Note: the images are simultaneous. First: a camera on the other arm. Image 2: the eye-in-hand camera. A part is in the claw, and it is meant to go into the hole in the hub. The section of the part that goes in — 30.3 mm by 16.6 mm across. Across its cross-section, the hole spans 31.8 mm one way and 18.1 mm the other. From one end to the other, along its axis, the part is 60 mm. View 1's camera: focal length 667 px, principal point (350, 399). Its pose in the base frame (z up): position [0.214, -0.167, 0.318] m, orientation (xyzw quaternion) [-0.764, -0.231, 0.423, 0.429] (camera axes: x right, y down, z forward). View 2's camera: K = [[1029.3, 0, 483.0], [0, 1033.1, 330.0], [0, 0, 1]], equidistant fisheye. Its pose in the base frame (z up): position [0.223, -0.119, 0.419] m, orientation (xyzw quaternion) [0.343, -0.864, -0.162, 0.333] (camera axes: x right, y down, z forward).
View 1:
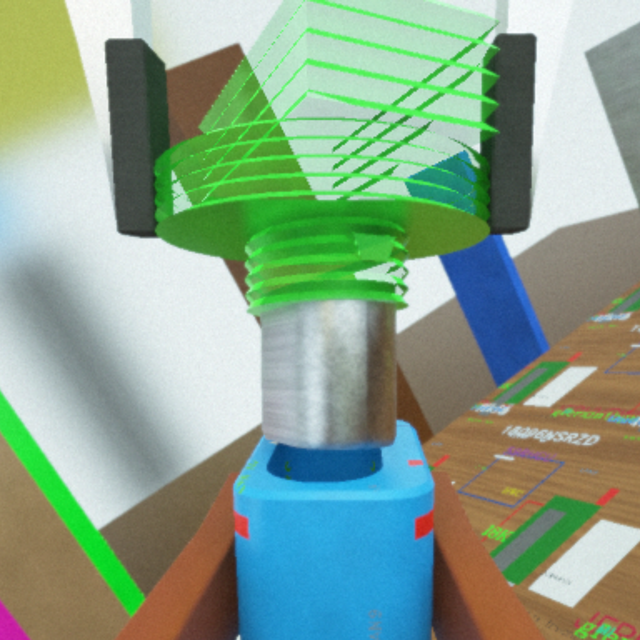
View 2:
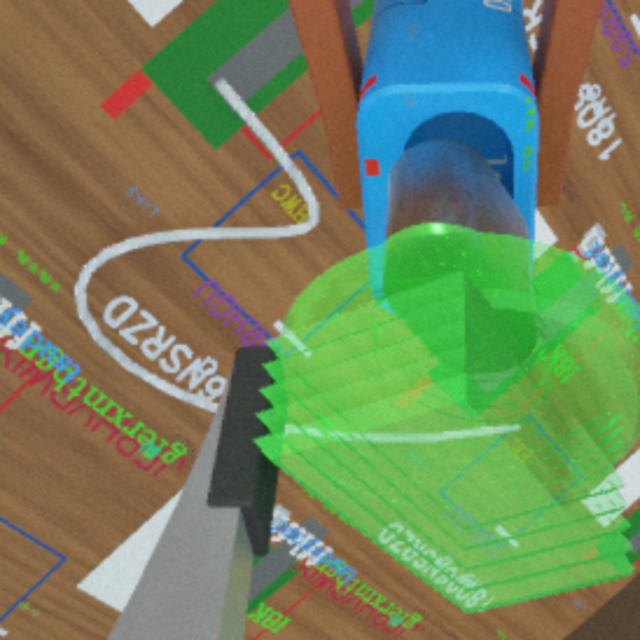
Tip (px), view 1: (325, 440)
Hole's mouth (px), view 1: (326, 453)
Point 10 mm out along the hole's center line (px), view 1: (326, 393)
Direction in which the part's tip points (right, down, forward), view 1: [0.01, 1.00, 0.04]
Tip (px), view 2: (460, 202)
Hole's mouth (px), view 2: (459, 193)
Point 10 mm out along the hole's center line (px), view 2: (459, 230)
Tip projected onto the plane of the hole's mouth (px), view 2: (460, 195)
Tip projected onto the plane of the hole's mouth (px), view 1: (326, 453)

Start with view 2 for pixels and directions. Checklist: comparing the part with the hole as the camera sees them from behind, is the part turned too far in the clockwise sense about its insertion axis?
No

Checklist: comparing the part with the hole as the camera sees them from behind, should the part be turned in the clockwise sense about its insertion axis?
Yes

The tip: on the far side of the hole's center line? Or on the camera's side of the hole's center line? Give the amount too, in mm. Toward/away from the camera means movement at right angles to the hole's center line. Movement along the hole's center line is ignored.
Far side, 0.3 mm

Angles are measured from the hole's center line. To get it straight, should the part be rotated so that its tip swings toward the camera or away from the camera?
Away from the camera

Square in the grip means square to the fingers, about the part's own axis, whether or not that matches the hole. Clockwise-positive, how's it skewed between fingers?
-26°

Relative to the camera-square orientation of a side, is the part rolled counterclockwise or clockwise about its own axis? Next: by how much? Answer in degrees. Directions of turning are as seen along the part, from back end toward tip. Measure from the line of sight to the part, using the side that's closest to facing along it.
Counterclockwise, 26 degrees
